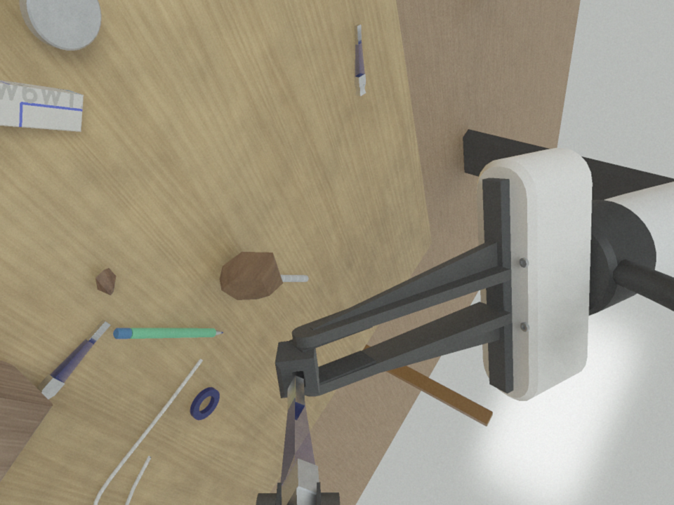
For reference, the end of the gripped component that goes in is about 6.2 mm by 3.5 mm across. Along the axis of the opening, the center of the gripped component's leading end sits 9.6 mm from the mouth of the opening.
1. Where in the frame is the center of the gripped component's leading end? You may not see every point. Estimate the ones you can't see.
(295, 383)
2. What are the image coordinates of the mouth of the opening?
(298, 380)
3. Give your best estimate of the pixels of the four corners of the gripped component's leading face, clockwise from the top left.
(295, 375), (303, 378), (296, 392), (287, 388)
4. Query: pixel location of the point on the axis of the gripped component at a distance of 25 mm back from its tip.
(296, 425)
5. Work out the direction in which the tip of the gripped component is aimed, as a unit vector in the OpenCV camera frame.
[-0.09, -0.26, 0.96]
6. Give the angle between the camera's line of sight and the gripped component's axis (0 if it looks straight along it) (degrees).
30
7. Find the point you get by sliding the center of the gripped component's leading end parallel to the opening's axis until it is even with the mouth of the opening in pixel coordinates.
(296, 370)
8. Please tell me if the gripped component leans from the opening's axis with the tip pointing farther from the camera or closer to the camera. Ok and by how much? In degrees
0 degrees
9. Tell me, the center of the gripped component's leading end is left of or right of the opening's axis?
left
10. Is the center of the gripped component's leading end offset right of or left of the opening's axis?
left
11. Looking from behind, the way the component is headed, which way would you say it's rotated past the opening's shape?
Clockwise.
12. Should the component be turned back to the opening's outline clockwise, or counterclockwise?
counterclockwise
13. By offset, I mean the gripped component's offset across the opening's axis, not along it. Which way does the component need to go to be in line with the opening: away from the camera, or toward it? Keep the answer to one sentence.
It needs to go away from the camera.
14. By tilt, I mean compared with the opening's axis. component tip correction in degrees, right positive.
3
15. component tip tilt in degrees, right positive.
-3
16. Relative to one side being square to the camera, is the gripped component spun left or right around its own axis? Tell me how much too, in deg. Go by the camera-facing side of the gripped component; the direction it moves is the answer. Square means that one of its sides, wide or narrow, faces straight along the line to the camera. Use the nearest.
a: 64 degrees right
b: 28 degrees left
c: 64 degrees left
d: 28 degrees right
d
